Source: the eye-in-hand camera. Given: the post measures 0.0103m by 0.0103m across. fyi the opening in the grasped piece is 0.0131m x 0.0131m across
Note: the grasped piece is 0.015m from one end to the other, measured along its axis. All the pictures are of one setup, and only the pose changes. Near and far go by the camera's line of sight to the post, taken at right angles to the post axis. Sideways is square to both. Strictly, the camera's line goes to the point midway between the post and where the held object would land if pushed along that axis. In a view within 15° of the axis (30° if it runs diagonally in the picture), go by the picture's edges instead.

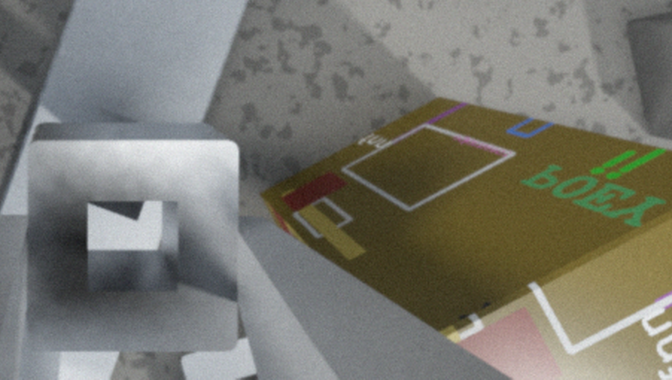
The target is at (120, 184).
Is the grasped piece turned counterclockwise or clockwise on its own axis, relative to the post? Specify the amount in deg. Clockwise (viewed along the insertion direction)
counterclockwise, 20°

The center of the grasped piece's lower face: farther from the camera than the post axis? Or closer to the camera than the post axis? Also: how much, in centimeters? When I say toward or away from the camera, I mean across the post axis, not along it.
farther, 0.34 cm

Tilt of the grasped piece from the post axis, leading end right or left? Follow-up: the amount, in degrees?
left, 2°

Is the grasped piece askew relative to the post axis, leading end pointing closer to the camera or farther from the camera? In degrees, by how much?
0°

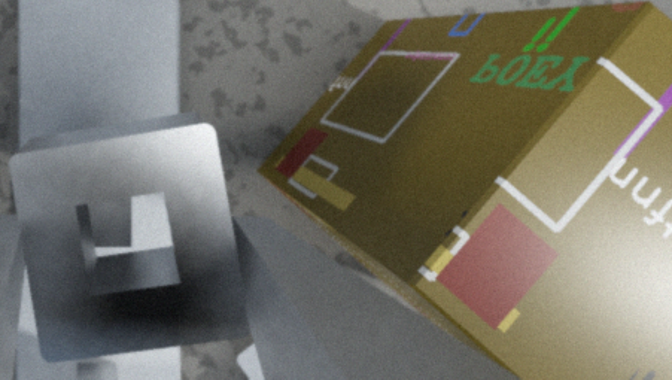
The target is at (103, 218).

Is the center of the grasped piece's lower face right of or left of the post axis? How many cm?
right, 0.44 cm

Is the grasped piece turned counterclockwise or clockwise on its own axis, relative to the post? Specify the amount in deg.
counterclockwise, 10°

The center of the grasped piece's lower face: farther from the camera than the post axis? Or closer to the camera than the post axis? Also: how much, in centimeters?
closer, 0.14 cm

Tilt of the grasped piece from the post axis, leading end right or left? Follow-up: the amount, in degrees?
right, 4°

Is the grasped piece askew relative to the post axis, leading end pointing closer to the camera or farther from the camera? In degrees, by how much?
farther, 1°

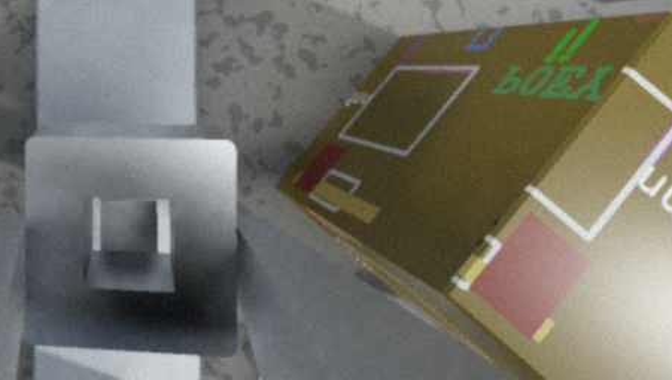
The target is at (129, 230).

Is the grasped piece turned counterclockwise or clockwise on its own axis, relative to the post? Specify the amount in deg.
0°

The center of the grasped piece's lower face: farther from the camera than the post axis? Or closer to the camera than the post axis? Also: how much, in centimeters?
closer, 0.41 cm

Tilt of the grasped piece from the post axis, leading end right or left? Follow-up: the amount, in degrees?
right, 6°

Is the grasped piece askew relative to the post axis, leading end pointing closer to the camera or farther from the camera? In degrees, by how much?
closer, 1°

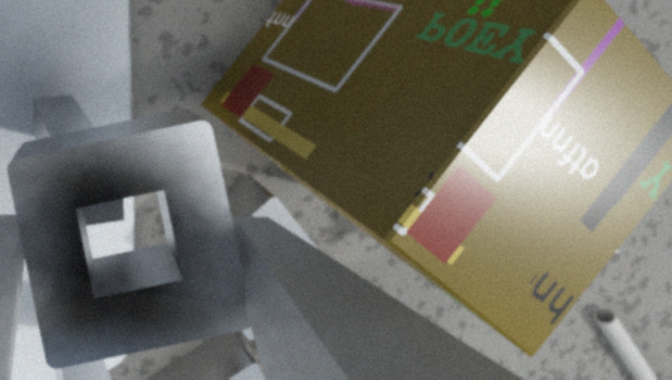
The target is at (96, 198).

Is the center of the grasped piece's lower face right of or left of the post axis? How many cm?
right, 0.27 cm

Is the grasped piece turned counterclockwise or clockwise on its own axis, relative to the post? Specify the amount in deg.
counterclockwise, 9°

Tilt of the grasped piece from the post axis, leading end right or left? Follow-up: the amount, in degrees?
right, 6°

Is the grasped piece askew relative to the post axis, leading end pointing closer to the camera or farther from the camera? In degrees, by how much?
farther, 17°

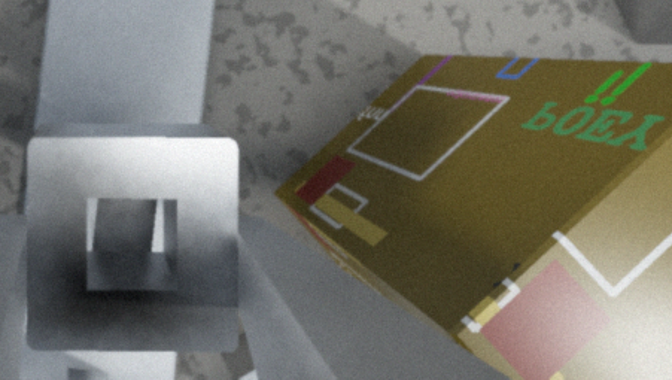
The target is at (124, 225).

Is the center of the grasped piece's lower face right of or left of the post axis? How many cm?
right, 0.05 cm

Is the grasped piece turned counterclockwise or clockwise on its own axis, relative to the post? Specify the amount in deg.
counterclockwise, 6°

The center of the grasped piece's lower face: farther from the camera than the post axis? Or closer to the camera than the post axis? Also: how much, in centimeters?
closer, 0.21 cm

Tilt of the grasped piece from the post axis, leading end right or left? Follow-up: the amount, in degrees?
0°

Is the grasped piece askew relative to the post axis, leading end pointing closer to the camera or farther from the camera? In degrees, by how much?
0°

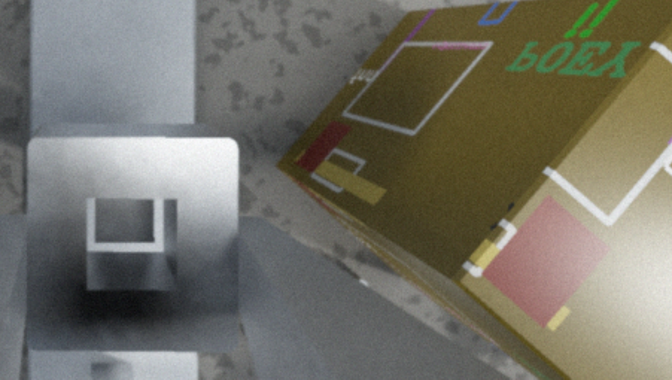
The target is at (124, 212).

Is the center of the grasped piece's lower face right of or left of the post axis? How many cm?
0.00 cm

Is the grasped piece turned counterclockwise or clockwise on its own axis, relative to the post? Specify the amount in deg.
0°

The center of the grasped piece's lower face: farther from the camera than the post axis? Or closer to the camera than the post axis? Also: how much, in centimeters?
0.00 cm

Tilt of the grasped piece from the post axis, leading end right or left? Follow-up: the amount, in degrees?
0°

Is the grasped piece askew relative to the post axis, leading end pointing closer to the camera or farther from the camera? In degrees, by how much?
0°

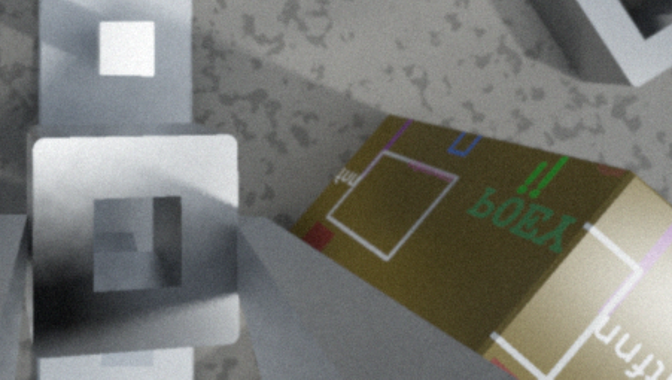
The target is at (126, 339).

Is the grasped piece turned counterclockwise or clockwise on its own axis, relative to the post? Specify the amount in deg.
0°

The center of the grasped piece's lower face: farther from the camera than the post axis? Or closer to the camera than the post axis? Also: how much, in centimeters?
closer, 2.79 cm

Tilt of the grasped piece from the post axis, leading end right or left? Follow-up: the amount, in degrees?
left, 9°

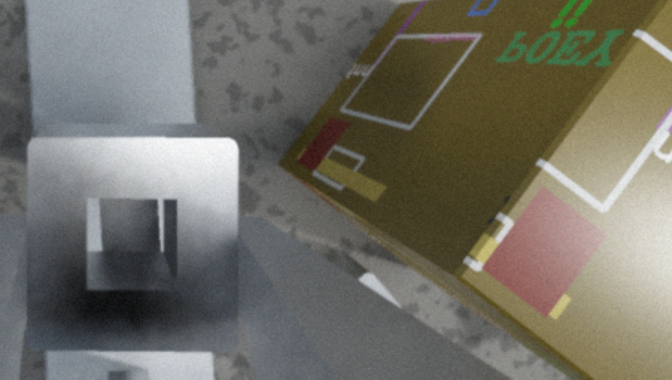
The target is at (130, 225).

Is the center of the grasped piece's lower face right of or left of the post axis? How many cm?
left, 0.04 cm

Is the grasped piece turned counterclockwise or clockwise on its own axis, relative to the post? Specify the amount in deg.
clockwise, 4°

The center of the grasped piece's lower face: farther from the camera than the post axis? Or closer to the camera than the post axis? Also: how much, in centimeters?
closer, 0.28 cm

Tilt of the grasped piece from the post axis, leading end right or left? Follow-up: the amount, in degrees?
0°

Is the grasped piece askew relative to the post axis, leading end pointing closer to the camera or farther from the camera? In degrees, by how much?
0°
